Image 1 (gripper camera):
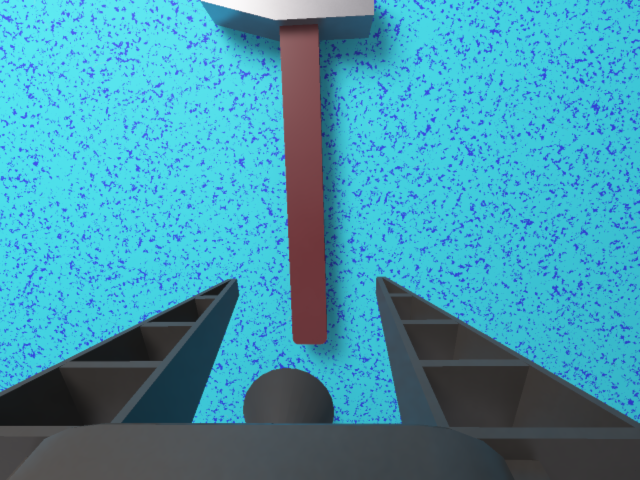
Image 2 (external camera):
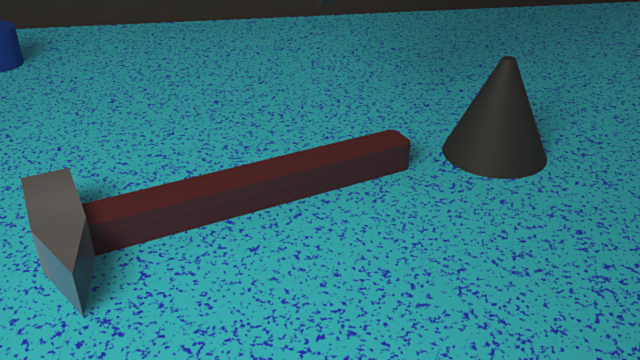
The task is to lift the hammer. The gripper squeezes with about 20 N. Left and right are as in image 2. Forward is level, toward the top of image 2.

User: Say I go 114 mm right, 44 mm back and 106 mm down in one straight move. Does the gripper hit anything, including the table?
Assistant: No
